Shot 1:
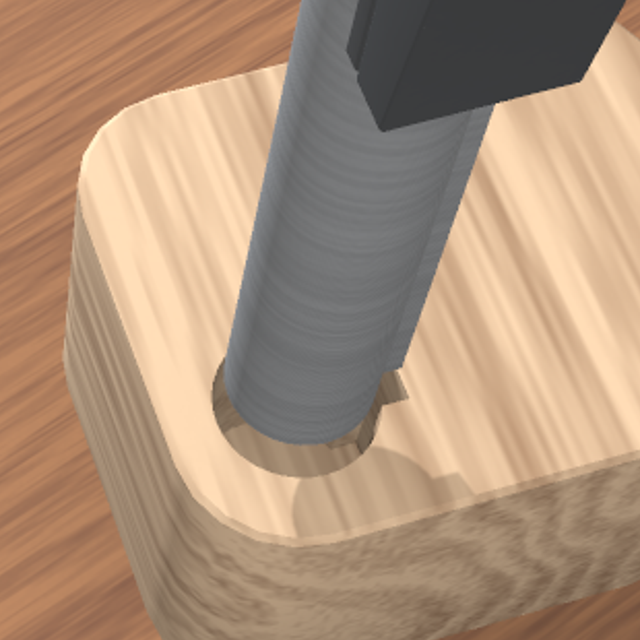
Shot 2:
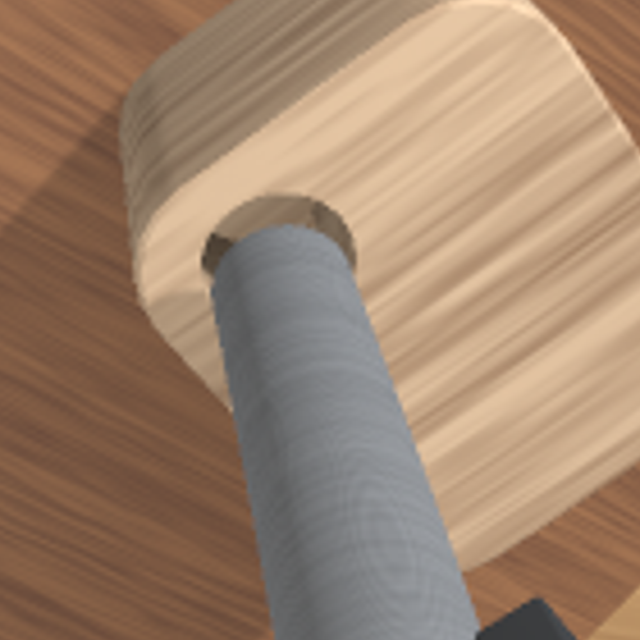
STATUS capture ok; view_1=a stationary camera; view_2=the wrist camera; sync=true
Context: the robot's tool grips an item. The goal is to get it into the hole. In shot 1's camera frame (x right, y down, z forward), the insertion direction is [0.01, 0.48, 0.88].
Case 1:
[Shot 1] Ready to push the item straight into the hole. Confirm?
Yes. It's lined up and straight, so guide it straight in.
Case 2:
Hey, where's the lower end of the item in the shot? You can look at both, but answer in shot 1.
[300, 376]
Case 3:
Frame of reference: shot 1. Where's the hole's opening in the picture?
[296, 400]
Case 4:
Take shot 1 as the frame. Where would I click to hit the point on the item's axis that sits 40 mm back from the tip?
[359, 162]
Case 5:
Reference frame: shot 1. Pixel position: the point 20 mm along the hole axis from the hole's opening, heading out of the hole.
[323, 306]
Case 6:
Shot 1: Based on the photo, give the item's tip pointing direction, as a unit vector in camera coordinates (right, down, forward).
[0.01, 0.48, 0.88]
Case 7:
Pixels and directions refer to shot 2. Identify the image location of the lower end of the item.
[282, 289]
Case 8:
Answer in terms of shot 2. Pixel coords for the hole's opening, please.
[278, 264]
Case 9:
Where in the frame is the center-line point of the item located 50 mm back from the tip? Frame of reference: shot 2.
[364, 591]
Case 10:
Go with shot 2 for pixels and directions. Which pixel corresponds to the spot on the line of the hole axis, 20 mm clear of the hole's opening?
[305, 358]
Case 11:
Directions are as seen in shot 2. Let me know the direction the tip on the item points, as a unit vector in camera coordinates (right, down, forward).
[0.00, -0.36, 0.93]
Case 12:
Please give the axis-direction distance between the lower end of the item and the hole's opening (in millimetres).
6.1 mm
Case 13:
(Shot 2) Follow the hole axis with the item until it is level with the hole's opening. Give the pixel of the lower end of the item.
[274, 262]
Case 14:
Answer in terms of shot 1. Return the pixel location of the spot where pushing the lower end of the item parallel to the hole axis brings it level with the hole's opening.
[292, 403]
